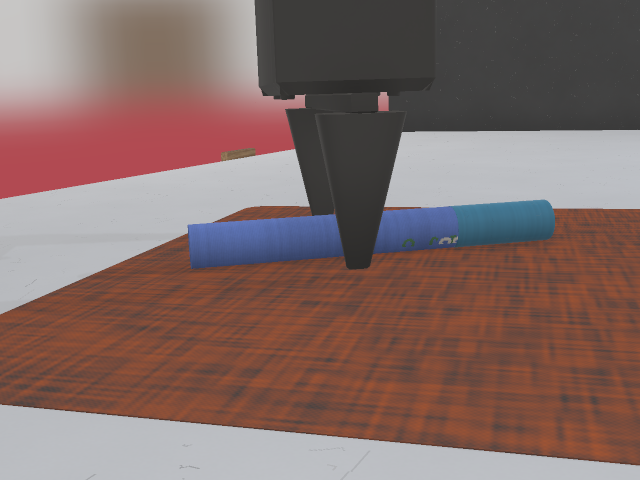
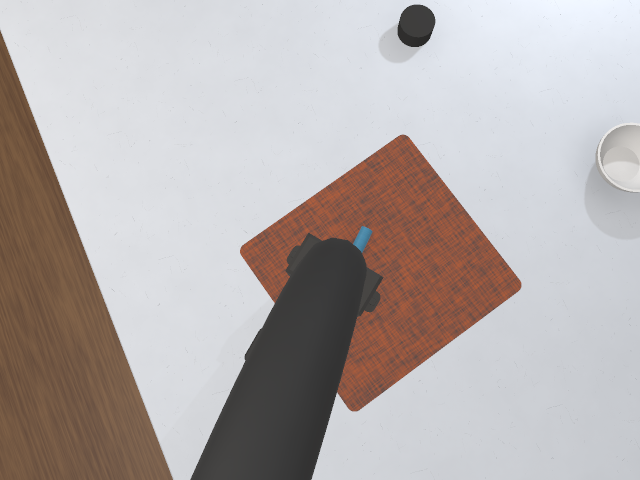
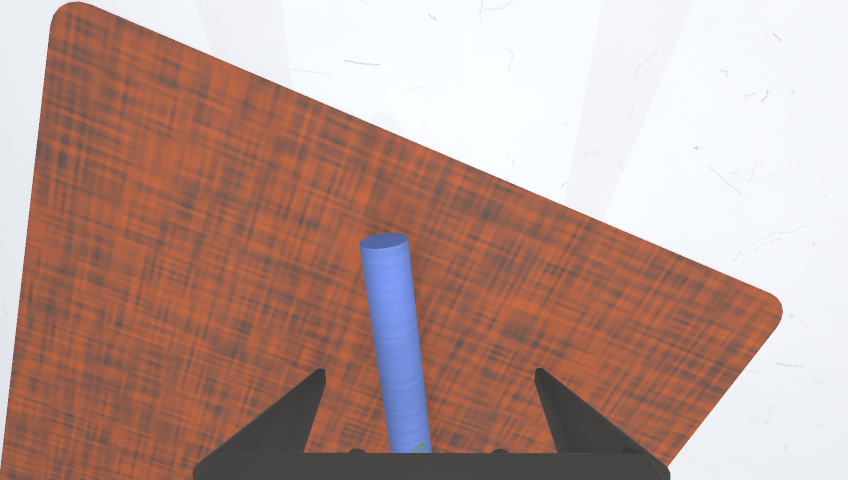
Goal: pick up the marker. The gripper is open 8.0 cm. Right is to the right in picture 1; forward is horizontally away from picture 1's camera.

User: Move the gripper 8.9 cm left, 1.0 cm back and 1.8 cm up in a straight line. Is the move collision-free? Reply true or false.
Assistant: true
